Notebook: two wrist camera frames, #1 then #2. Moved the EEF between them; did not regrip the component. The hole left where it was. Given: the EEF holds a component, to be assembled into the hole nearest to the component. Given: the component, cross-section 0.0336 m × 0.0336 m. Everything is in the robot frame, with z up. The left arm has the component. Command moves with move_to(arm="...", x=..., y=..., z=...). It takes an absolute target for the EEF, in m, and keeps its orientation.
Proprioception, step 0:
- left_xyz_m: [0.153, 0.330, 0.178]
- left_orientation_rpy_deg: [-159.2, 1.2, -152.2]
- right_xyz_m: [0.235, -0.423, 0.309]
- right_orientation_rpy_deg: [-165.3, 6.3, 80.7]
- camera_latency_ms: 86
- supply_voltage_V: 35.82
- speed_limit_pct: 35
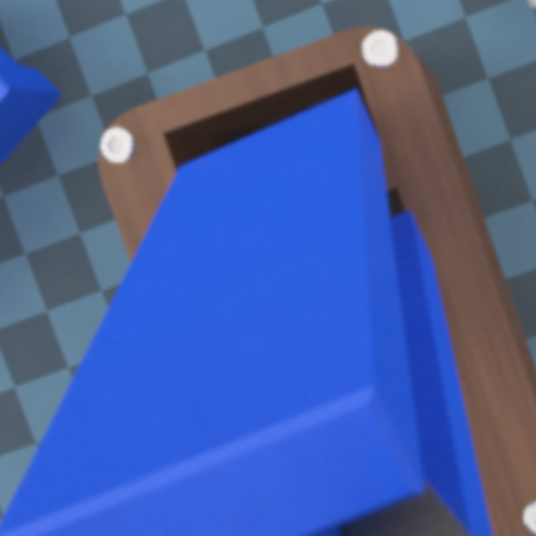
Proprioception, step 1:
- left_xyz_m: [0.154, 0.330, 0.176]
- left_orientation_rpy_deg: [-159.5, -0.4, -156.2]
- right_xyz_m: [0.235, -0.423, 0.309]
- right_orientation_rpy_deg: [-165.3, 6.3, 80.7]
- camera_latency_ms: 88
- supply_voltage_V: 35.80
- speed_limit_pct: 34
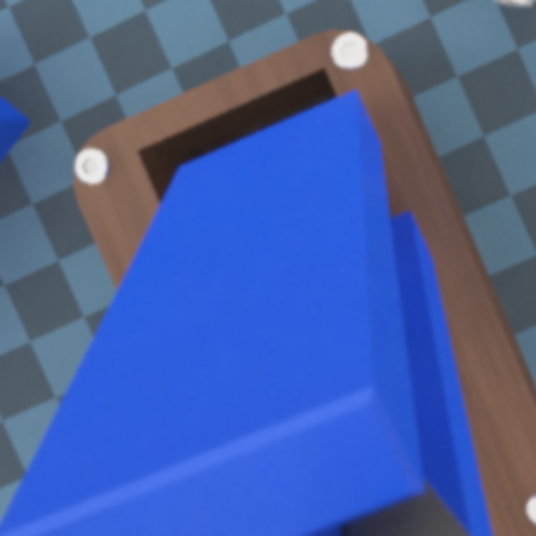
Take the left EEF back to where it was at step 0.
move_to(arm="left", x=0.153, y=0.330, z=0.178)
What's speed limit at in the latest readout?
34%
